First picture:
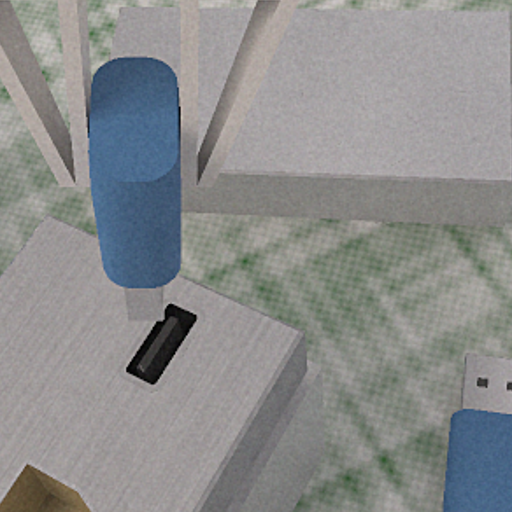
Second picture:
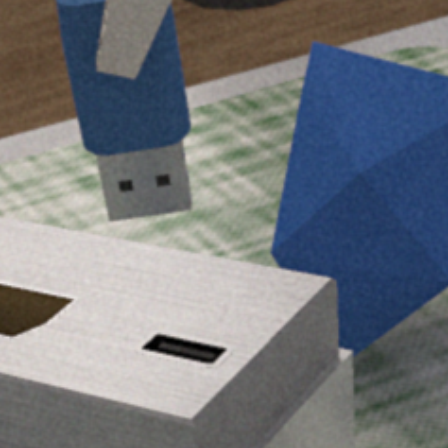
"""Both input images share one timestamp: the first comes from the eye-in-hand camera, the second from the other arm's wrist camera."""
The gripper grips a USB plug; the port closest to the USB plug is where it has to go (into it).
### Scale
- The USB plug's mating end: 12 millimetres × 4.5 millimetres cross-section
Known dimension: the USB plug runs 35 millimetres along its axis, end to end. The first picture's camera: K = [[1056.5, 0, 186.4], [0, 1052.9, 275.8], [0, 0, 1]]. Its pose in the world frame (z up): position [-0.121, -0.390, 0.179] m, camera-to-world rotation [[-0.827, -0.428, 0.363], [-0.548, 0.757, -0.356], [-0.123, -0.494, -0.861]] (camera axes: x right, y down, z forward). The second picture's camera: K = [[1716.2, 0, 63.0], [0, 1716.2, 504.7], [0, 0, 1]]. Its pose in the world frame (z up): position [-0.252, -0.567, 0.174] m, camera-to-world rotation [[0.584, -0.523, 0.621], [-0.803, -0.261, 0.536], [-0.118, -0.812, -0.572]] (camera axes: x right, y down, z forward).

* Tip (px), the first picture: (146, 277)
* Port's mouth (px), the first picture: (162, 343)
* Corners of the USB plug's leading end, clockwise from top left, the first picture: (129, 234), (165, 234), (164, 321), (127, 321)
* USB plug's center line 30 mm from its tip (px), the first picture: (135, 143)
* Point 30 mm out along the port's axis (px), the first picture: (126, 235)
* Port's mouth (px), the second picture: (184, 349)
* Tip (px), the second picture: (150, 208)
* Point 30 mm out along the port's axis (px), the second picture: (167, 167)
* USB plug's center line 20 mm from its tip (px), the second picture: (127, 84)
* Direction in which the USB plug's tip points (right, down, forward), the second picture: [0.19, 0.73, 0.66]
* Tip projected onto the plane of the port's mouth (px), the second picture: (165, 356)
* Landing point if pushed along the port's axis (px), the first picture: (173, 361)
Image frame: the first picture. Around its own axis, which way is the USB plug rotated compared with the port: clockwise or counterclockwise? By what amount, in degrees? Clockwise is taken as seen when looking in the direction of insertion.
Counterclockwise, 30.6°
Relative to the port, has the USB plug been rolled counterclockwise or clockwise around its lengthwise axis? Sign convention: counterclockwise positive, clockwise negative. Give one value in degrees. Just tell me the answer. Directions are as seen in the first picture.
30.6
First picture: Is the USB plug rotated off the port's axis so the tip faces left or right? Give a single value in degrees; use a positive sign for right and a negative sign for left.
-5.7
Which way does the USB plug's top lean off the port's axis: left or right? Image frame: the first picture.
Right
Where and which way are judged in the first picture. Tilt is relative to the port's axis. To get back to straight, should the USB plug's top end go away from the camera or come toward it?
Away
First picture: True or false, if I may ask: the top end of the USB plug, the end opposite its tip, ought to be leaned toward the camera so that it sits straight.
False
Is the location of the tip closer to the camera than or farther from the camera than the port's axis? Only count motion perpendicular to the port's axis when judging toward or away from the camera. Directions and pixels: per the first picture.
Closer
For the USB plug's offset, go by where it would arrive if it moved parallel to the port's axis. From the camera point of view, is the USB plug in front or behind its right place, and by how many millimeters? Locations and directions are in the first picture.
In front, 3.3 mm
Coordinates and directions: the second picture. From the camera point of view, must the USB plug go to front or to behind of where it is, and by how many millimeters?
To behind, 1.5 mm
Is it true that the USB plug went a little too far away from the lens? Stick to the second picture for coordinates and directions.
No
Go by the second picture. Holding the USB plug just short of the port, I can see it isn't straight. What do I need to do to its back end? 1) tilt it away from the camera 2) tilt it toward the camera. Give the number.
1
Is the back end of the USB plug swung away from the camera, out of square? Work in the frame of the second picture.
No
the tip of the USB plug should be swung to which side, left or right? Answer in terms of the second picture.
left
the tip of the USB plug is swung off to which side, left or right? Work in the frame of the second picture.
right
